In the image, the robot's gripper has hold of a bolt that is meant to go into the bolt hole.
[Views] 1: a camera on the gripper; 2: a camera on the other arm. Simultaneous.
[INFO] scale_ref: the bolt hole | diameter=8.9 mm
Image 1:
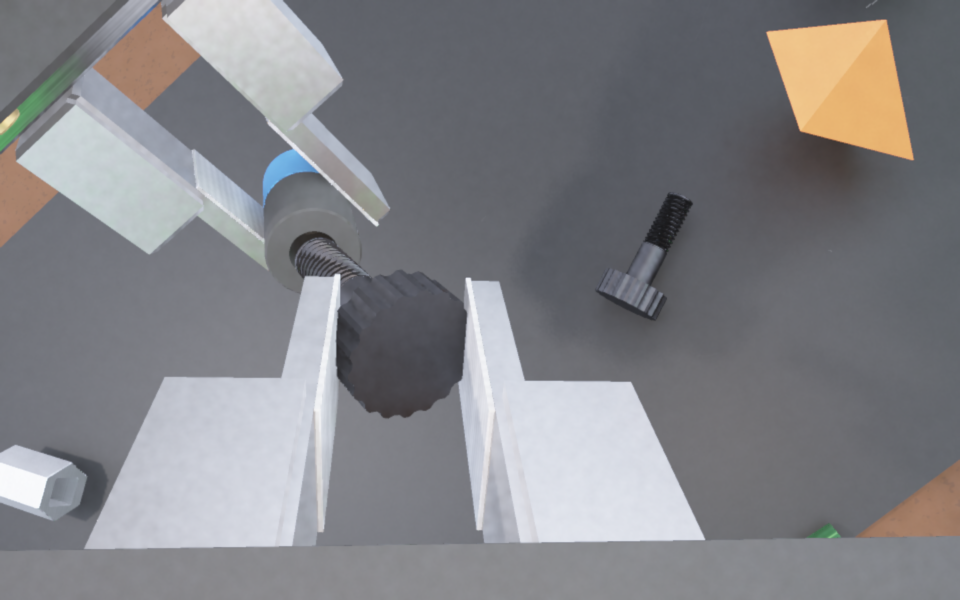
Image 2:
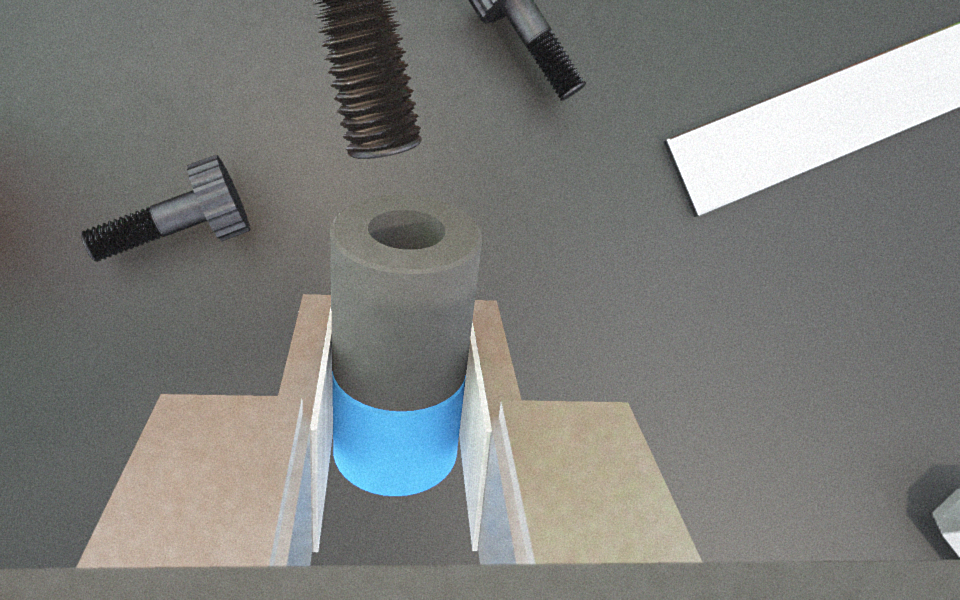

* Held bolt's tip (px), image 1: (316,258)
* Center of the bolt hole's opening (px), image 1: (314,253)
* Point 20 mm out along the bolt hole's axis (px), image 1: (322,305)
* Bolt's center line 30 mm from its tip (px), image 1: (399,340)
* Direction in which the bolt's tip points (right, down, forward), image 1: [-0.53, -0.41, 0.74]
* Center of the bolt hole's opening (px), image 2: (406,229)
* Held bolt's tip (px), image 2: (385,148)
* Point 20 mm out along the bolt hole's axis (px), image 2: (415,55)
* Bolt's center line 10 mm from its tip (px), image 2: (363,47)
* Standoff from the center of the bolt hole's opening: 11 mm
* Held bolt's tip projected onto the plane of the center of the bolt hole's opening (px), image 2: (382,243)
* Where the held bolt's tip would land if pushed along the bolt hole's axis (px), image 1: (312,232)
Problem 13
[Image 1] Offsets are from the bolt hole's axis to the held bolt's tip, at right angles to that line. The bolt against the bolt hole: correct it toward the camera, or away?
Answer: away
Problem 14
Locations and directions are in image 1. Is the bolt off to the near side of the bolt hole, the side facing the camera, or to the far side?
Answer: near
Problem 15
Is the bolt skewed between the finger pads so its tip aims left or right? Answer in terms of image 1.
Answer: Left
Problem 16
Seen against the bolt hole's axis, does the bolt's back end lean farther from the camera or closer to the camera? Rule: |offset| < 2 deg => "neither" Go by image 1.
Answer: neither
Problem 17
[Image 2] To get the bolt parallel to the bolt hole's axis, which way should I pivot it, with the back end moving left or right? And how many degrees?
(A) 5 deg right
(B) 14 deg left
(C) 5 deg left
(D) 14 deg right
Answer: D
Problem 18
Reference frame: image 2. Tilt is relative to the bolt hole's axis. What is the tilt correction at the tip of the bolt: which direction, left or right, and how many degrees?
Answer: Left, 14°
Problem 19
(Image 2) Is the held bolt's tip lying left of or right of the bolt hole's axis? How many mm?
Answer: Left, 3 mm
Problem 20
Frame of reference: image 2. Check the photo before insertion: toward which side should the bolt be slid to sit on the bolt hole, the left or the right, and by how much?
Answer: The right, 3 mm
